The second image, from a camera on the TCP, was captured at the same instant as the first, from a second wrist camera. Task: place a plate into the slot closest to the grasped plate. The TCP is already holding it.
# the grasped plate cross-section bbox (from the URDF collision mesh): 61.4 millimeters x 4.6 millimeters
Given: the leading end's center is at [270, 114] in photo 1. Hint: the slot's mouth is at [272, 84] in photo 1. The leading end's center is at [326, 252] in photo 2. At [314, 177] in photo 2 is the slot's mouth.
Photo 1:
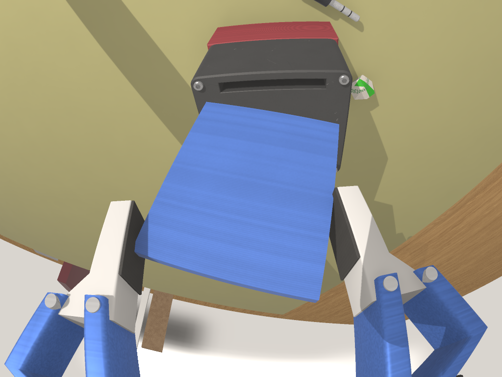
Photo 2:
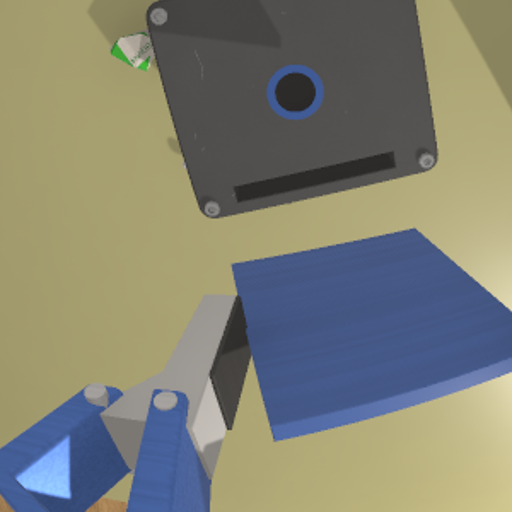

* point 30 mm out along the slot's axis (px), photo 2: [321, 212]
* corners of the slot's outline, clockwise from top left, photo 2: [232, 187], [392, 151], [395, 167], [237, 202]
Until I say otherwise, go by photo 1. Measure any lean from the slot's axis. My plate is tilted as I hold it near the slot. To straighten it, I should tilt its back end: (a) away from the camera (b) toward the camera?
b
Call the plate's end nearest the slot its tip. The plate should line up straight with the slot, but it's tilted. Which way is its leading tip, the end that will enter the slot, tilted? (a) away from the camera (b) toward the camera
b
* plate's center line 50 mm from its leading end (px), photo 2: [379, 333]
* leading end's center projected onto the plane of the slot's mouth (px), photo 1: [273, 72]
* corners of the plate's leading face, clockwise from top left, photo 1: [206, 101], [339, 123], [337, 131], [207, 108]
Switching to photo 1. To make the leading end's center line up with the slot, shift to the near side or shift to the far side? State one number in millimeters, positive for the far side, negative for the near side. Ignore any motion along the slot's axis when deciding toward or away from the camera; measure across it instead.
8
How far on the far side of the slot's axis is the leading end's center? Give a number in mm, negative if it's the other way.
-8
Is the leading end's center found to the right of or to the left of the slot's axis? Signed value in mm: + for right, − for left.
0
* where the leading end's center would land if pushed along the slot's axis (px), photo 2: [315, 197]
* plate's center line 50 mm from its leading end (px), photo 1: [241, 210]
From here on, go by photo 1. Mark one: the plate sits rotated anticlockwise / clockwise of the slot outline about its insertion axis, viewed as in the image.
clockwise
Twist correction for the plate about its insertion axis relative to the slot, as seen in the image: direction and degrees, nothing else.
counterclockwise 7°
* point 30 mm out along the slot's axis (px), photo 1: [270, 113]
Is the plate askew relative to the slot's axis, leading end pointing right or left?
right
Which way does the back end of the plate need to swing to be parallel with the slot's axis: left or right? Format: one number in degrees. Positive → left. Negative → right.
-9
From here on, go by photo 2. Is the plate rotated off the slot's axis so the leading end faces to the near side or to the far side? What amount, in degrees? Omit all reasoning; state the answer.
far side, 5 degrees
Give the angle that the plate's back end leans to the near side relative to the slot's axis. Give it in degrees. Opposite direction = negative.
5
